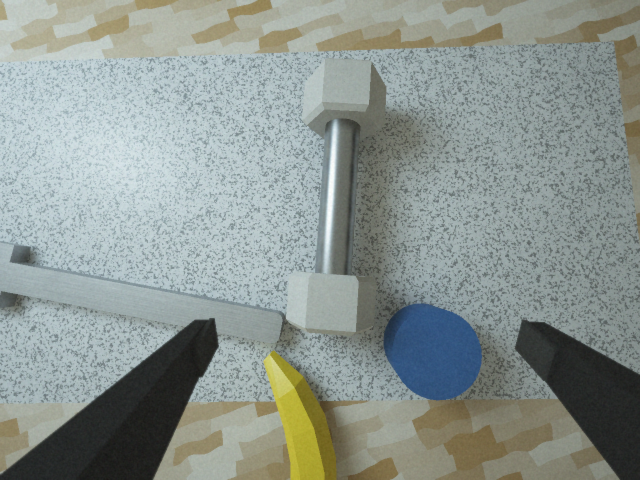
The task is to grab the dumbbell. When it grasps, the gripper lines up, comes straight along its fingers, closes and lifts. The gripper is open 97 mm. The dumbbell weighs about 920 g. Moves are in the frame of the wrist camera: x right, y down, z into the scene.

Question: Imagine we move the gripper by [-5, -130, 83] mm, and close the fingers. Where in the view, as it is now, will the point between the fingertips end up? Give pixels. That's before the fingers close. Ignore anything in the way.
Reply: [335, 75]

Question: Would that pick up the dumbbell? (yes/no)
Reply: no

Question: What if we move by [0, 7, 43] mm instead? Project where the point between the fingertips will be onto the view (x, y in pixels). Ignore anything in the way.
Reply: [351, 319]

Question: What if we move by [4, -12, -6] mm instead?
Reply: [381, 300]
